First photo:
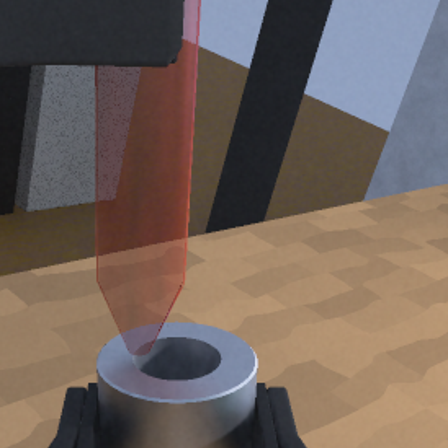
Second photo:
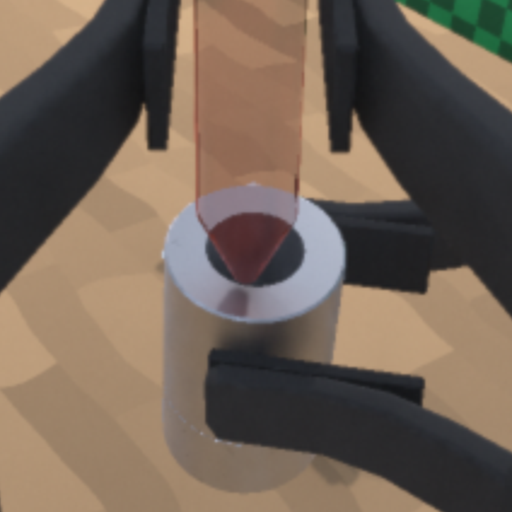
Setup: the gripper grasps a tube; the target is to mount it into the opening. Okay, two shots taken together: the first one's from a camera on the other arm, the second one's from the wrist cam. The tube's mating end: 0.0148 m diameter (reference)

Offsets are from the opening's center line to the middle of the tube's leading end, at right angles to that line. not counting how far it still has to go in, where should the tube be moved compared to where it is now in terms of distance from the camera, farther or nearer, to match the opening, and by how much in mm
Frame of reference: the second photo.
farther, 7 mm
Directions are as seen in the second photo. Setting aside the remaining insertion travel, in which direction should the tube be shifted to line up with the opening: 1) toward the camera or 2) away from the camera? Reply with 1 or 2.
2
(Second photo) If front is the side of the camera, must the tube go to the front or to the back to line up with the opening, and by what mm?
To the back, 7 mm.
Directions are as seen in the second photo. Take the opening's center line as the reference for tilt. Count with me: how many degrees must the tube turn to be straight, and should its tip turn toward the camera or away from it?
3 degrees, away from the camera.
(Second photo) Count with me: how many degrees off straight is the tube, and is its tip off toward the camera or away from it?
3 degrees, toward the camera.
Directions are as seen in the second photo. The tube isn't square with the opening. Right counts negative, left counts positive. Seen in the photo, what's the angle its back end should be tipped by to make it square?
-2°
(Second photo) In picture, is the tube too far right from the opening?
No
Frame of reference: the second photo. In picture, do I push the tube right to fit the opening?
Yes
